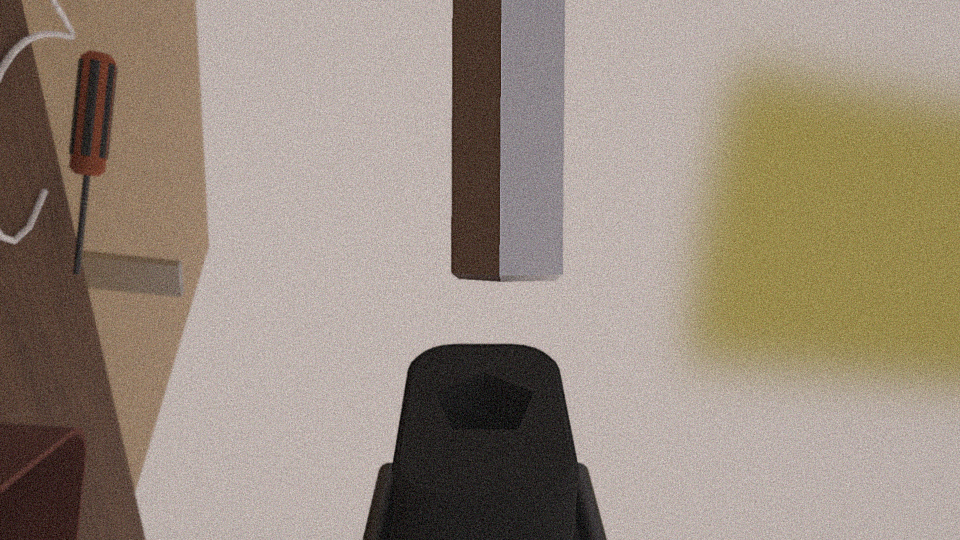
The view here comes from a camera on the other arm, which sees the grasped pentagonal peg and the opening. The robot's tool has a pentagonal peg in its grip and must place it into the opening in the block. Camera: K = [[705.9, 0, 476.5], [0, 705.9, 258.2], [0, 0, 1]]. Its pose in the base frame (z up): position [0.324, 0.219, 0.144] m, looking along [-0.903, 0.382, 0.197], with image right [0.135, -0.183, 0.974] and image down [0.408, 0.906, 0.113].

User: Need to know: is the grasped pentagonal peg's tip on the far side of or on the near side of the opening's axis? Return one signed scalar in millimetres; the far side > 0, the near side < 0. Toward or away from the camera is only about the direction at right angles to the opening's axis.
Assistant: -2.5
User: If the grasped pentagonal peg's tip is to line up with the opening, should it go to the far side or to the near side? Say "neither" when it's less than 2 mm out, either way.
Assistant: Far side
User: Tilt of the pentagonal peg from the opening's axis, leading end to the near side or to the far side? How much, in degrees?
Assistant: 23° to the near side
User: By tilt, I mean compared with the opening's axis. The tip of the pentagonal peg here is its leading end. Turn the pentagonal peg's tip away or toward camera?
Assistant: away
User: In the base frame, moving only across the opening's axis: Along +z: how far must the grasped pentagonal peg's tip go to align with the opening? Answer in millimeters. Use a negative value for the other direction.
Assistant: -3.1
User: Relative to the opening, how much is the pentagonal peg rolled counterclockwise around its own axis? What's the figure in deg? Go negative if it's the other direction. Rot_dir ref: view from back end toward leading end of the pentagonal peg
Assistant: 25
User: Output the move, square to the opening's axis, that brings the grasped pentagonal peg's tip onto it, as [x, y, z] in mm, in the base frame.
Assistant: [-3.1, 0.6, -3.1]
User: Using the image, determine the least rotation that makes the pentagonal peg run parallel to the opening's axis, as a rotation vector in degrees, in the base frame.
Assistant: [3, -4, 22]
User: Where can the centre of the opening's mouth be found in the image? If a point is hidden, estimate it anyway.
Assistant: x=484, y=402
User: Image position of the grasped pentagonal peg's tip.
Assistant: x=508, y=279
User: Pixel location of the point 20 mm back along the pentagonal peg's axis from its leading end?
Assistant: x=509, y=149
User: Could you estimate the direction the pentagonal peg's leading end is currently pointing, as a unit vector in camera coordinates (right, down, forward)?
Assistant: [-0.01, 1.00, 0.03]
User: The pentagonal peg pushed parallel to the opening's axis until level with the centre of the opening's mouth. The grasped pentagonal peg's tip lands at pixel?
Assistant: x=505, y=411
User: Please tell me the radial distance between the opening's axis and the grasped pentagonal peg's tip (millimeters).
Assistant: 4.4
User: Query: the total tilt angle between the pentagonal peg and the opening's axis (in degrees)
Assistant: 23
